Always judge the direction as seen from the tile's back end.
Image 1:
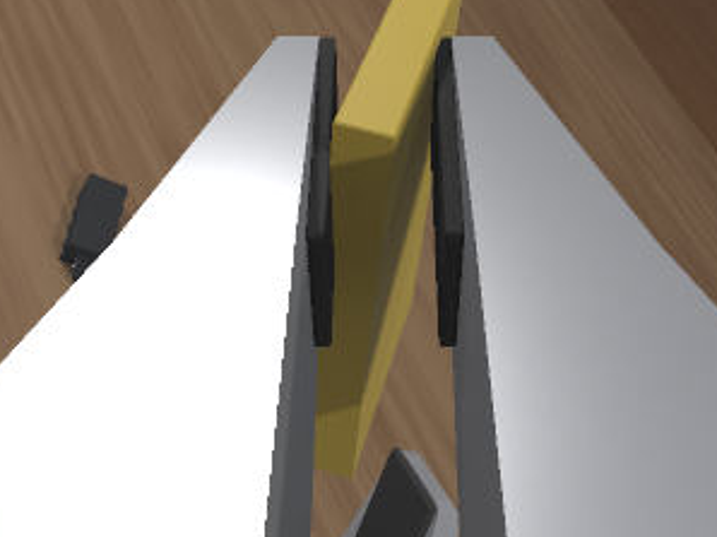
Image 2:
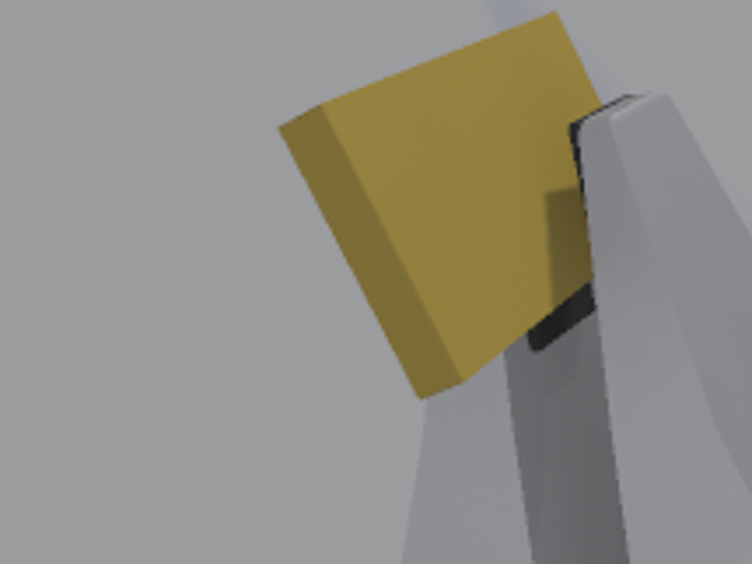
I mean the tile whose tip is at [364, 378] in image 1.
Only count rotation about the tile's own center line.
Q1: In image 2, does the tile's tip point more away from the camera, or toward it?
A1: toward

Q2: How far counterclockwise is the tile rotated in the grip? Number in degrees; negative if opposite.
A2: -15.7

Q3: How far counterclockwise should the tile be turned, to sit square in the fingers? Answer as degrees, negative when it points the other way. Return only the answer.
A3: 15.7
